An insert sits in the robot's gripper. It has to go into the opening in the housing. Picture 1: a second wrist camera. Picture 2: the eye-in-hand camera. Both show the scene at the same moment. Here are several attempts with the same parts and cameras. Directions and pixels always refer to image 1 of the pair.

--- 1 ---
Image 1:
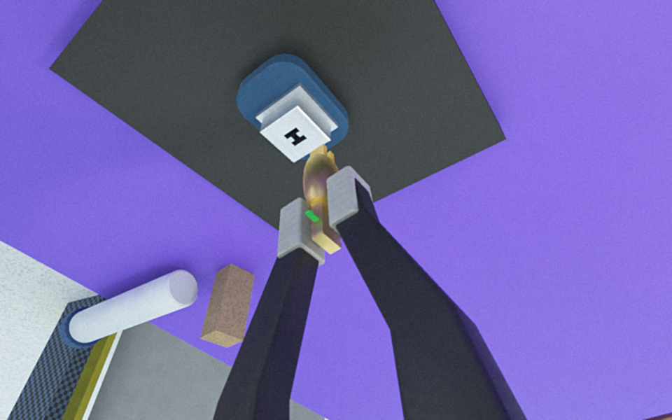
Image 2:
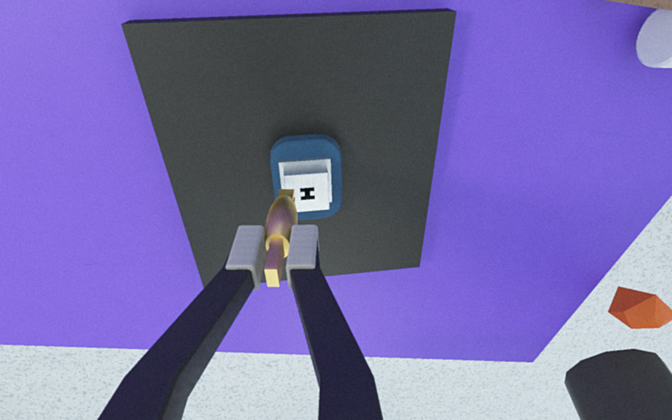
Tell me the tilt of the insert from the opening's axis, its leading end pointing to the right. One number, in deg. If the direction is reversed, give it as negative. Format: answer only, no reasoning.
-2.9
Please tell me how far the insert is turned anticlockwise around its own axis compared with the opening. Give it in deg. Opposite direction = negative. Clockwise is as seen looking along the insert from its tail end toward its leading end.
0.0
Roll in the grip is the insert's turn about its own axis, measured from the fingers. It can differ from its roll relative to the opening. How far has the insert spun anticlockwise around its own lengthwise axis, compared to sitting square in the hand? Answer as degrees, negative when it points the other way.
0.0

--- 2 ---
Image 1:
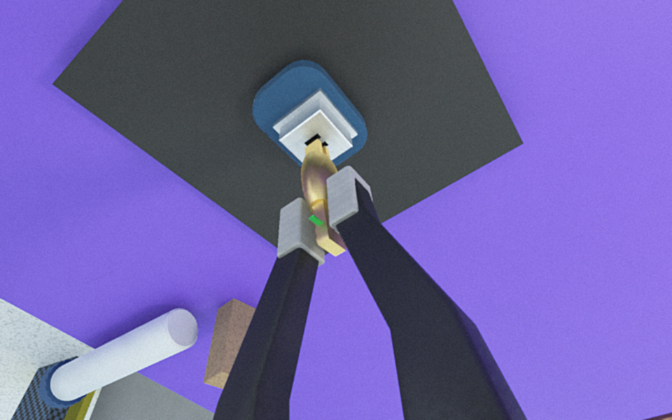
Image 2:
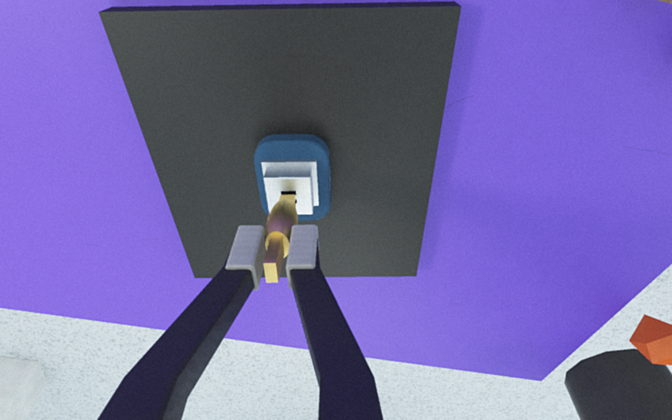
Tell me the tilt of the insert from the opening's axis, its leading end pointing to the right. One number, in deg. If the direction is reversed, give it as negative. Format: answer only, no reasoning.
-4.2
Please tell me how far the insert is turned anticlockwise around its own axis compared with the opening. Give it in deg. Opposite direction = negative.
0.0
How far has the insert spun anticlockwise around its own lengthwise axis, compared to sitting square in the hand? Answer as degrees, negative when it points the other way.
0.0

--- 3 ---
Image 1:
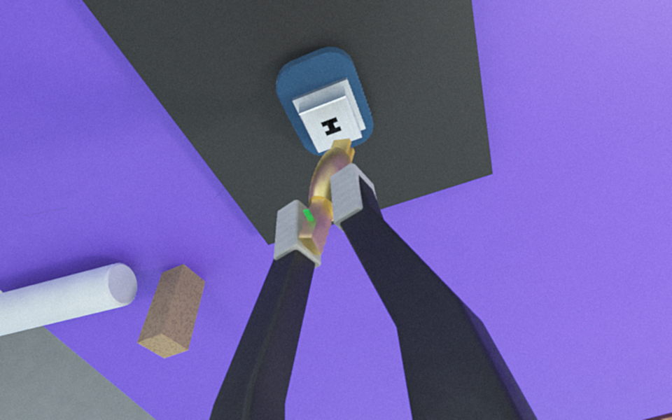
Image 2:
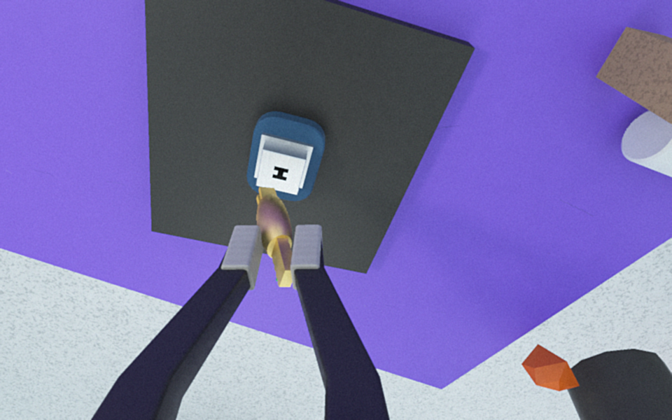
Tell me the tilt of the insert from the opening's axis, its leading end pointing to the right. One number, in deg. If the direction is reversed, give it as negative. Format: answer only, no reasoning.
17.0
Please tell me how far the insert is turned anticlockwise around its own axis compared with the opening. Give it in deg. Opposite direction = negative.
-3.3
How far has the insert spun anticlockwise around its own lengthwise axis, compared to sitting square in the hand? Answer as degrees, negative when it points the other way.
-20.6
